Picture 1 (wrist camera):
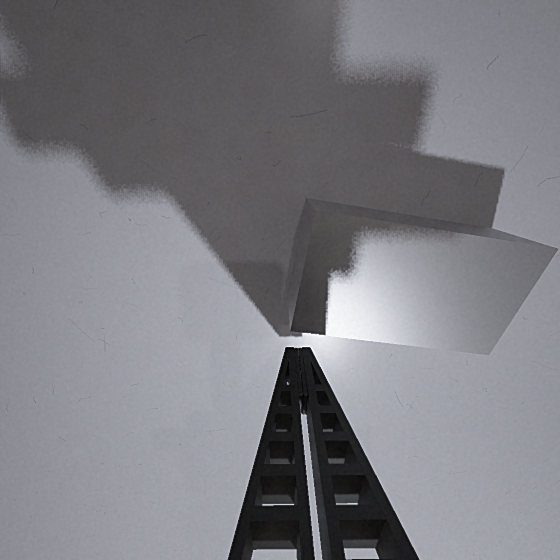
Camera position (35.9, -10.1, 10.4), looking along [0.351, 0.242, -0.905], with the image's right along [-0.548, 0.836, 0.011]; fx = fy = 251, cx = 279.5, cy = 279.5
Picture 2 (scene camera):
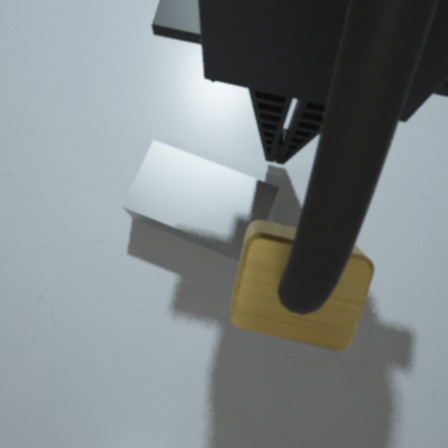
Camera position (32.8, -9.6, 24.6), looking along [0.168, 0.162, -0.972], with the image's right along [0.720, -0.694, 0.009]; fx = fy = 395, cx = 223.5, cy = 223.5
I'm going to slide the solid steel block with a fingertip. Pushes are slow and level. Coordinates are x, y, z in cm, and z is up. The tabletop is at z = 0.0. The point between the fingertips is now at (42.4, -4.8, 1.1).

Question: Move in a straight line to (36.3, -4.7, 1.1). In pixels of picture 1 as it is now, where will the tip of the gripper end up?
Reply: (388, 253)

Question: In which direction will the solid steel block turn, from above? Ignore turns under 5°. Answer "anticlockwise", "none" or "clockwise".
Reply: clockwise

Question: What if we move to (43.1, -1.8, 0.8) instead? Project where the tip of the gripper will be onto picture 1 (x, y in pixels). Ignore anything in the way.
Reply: (336, 383)

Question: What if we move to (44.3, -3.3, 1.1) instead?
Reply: (299, 391)

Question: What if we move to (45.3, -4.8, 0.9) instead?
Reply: (265, 389)
